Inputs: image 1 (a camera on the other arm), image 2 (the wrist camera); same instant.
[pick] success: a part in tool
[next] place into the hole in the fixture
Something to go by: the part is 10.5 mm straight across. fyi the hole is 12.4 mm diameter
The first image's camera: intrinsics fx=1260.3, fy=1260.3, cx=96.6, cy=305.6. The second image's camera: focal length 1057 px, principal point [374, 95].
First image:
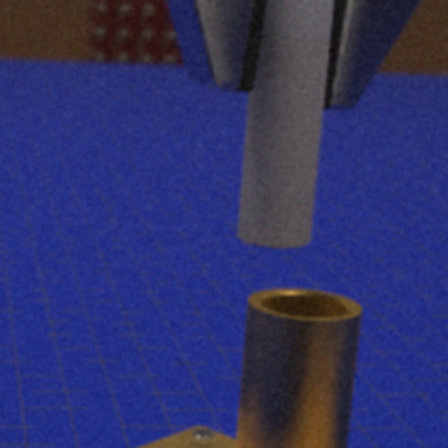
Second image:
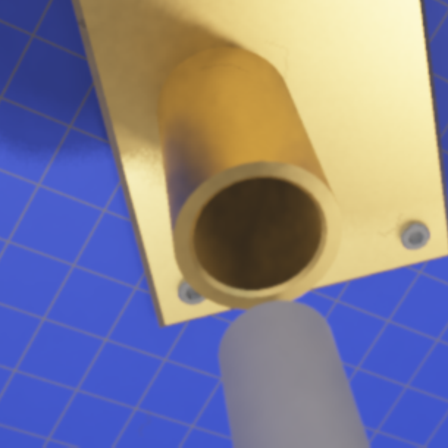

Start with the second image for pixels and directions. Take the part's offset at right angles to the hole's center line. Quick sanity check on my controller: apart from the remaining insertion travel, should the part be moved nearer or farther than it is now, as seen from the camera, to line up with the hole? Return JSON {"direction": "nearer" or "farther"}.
{"direction": "nearer"}
